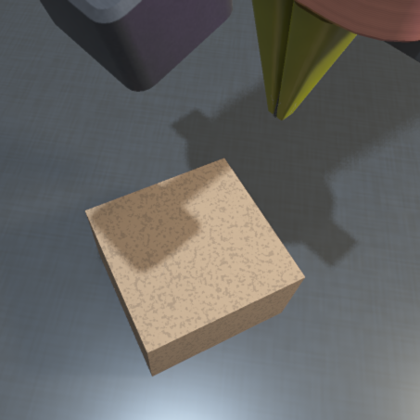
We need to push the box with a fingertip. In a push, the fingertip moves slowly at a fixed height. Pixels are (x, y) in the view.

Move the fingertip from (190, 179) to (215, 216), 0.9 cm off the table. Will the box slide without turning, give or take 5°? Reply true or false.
false
